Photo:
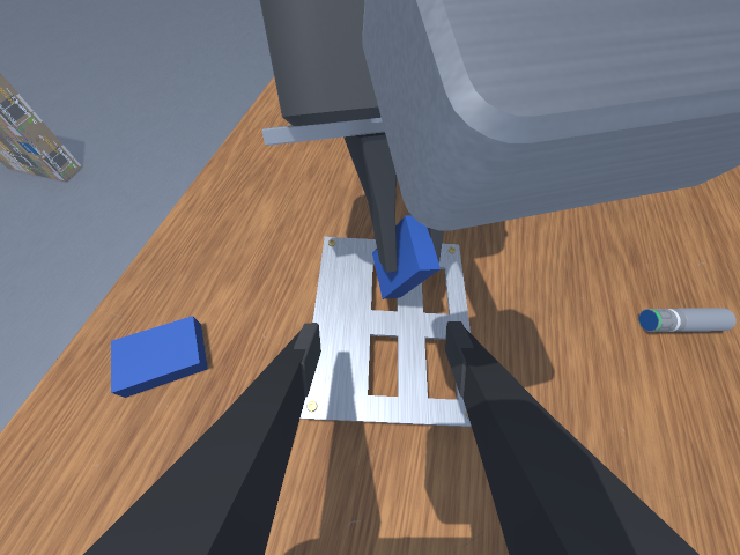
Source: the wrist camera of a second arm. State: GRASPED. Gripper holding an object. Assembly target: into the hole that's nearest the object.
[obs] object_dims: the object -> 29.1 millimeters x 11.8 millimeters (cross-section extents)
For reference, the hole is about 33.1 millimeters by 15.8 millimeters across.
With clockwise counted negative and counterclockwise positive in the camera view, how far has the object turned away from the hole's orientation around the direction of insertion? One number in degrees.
+16.1°
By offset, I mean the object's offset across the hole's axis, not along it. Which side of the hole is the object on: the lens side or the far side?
the far side
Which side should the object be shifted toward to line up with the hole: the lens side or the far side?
the lens side
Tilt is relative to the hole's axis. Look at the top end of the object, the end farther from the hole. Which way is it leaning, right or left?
Right
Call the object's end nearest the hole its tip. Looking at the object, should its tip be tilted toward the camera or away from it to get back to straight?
toward
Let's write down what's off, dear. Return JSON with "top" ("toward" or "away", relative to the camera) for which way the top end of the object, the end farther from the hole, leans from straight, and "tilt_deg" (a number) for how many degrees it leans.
{"top": "toward", "tilt_deg": 3.5}
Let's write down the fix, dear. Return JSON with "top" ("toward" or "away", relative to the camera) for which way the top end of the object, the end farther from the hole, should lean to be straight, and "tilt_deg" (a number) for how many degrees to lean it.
{"top": "away", "tilt_deg": 3.5}
